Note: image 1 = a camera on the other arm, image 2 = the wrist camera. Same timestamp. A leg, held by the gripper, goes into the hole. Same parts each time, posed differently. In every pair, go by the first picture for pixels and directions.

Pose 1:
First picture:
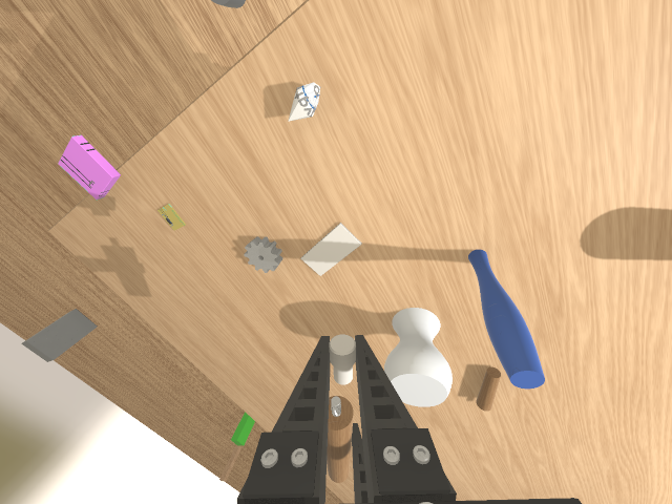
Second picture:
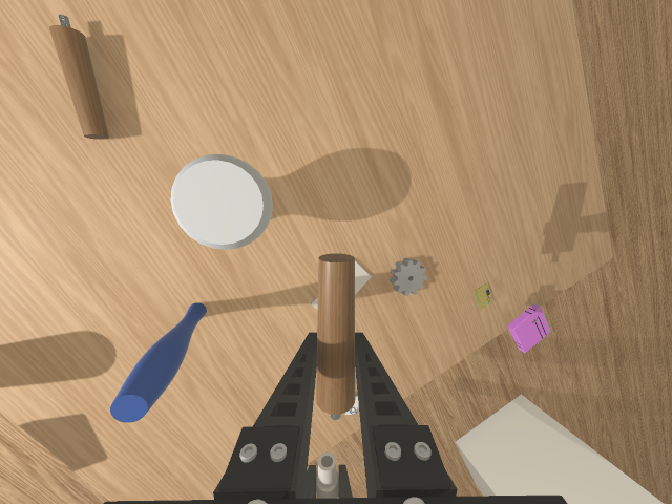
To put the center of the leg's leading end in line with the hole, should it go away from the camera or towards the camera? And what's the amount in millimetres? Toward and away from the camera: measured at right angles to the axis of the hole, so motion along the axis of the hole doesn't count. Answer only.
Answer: towards, 4.4 mm

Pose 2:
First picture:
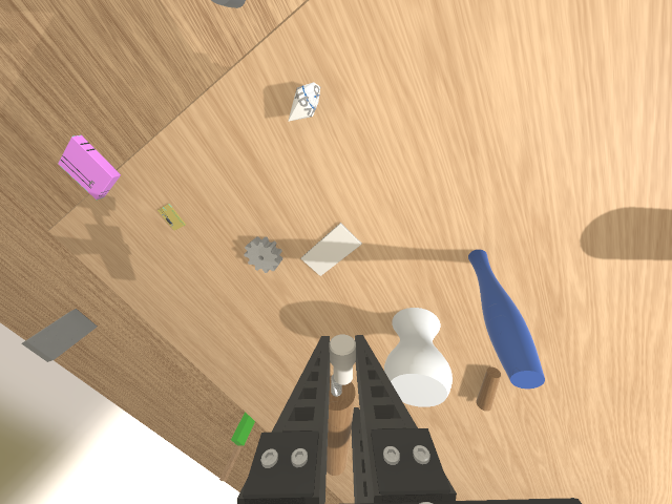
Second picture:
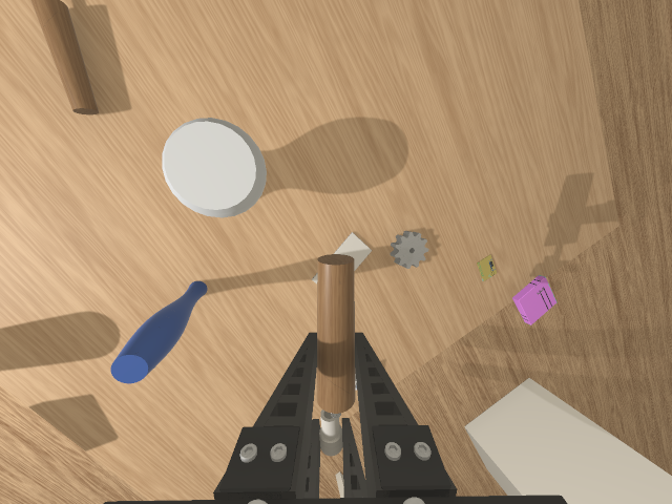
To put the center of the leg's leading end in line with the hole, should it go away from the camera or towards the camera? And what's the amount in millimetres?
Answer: away, 0.6 mm
